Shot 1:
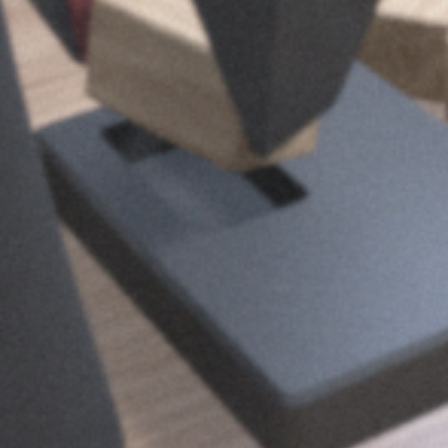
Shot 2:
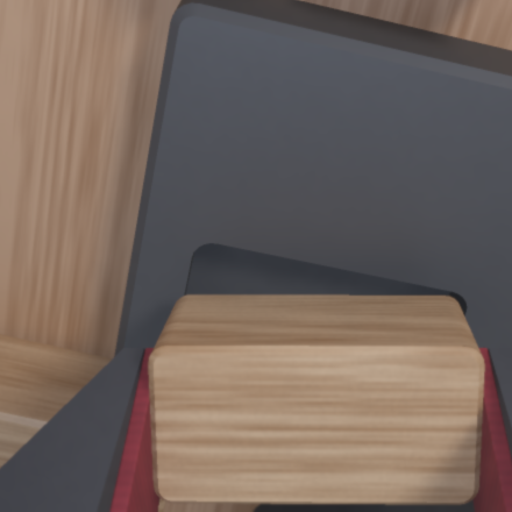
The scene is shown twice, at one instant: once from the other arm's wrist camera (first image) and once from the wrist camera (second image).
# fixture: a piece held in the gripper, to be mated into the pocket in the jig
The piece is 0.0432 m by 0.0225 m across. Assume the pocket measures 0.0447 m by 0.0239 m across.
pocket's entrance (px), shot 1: (200, 161)
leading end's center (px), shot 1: (196, 123)
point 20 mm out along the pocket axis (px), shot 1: (193, 70)
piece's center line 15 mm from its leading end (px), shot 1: (205, 48)
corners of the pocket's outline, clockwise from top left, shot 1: (93, 130), (198, 95), (315, 196), (203, 238)
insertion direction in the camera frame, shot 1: [0.06, 0.82, 0.57]
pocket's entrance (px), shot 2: (318, 328)
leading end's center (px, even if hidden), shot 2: (317, 362)
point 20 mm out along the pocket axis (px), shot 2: (318, 414)
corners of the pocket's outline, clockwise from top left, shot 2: (195, 239), (472, 295), (429, 409), (170, 360)
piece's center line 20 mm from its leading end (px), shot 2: (316, 427)
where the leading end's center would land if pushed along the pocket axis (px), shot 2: (317, 329)
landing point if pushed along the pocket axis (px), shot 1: (199, 161)

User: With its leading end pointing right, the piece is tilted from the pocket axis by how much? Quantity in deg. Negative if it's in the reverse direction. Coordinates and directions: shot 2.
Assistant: 0

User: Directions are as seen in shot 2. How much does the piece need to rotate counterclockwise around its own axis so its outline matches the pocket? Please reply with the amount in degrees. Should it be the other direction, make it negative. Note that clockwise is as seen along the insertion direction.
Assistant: -13

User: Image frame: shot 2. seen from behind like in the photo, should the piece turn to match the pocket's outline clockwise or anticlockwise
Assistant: clockwise

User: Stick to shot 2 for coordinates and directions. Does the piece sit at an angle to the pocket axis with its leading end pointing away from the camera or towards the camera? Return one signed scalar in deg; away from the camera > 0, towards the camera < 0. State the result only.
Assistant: 14

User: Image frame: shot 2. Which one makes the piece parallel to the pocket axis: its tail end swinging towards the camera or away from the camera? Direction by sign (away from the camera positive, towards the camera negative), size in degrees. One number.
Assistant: 14

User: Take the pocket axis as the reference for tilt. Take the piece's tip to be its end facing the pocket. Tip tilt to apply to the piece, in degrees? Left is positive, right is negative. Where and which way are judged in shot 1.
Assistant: -10°

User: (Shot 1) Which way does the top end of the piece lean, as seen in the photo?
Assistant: Right
